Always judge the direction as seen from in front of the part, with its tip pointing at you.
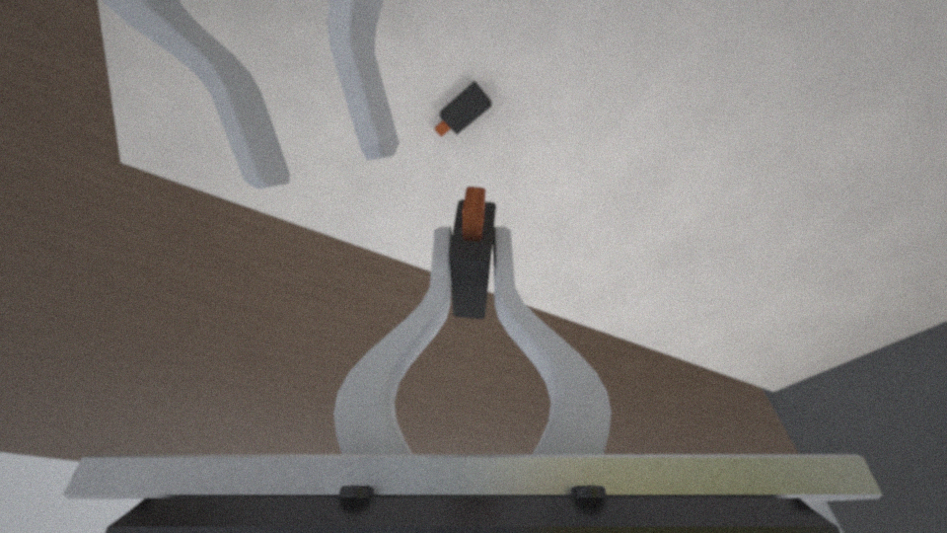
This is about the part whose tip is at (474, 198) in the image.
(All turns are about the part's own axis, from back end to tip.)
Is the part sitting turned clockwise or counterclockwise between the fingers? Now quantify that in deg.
Clockwise, 6°
